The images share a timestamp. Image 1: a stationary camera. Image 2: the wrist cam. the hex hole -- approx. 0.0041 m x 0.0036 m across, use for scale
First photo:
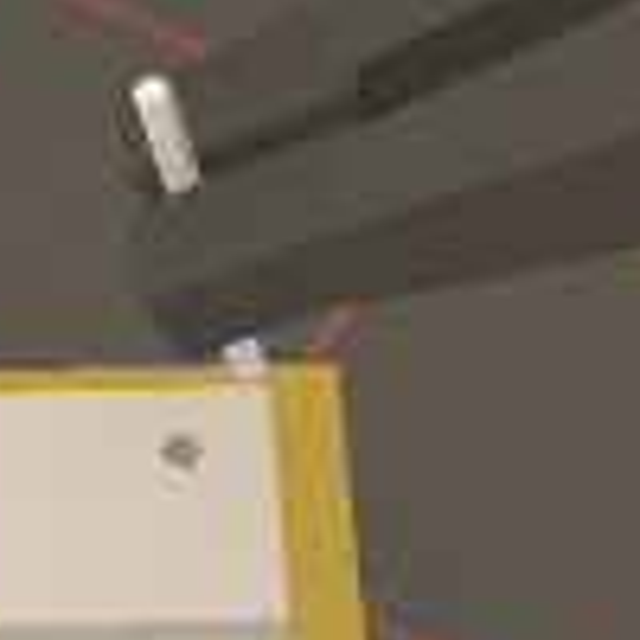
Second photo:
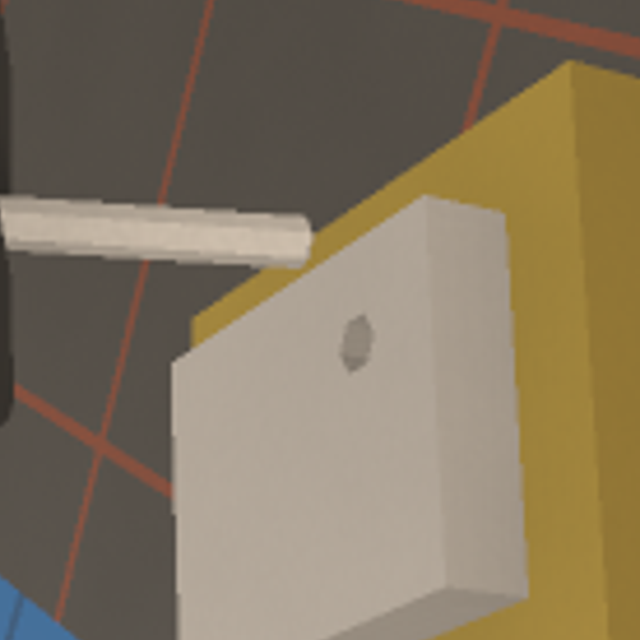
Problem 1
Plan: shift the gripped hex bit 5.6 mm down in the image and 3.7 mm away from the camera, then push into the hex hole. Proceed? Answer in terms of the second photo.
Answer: Not yet. Swing the gripped hex bit's rear end 7° up in the image and 12° toward the camera, pivoting on its tip. Then make that move, and guide it straight in.
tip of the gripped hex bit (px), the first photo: [248, 369]
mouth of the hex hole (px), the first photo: [182, 450]
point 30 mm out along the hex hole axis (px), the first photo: [196, 243]
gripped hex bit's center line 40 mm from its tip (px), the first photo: [153, 97]
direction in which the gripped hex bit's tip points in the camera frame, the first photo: [0.23, 0.57, 0.79]
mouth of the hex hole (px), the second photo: [356, 343]
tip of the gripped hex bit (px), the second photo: [305, 243]
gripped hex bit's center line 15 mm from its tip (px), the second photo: [71, 227]
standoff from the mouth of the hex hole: 7.5 mm
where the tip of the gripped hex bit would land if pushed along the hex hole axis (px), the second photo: [405, 263]
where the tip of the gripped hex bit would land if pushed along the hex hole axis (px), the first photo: [244, 419]
